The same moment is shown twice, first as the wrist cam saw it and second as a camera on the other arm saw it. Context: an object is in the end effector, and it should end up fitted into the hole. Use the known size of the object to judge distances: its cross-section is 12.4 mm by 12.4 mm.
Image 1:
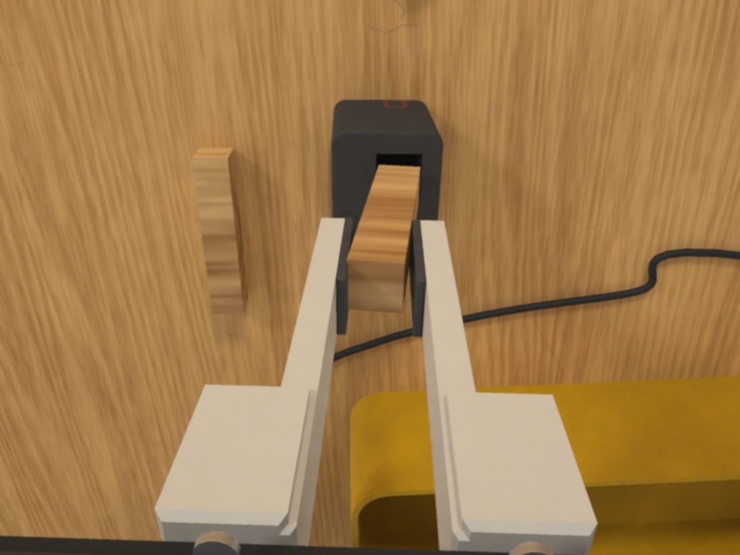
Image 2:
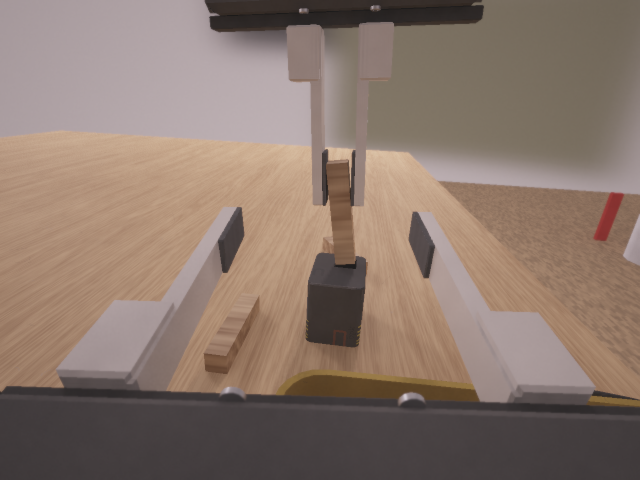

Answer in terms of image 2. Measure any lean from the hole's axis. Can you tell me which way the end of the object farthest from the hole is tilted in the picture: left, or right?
Left
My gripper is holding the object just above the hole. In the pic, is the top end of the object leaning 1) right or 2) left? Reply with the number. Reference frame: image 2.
2
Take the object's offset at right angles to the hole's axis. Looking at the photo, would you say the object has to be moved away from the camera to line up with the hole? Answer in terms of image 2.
Yes
